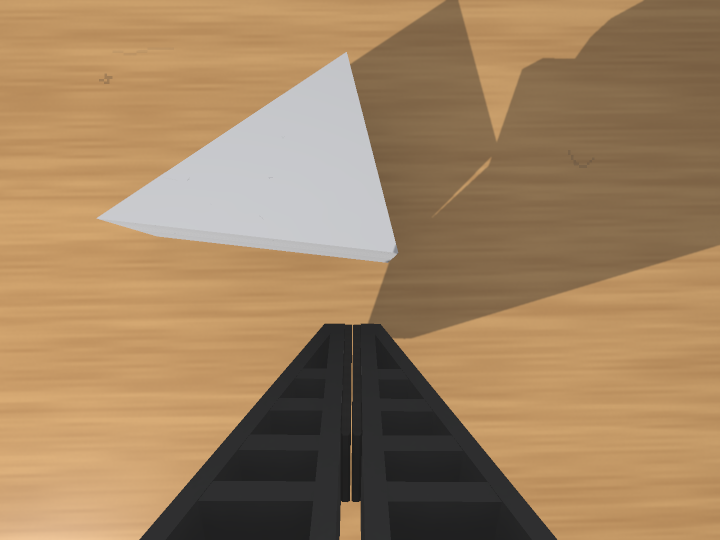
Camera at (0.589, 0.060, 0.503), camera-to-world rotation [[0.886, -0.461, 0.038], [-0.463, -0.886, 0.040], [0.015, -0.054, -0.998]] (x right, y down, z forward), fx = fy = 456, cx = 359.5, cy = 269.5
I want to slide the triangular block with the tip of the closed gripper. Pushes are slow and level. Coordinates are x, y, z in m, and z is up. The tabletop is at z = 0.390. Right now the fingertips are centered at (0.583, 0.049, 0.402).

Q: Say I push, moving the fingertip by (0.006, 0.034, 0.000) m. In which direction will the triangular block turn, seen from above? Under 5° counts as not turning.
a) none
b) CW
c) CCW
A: c
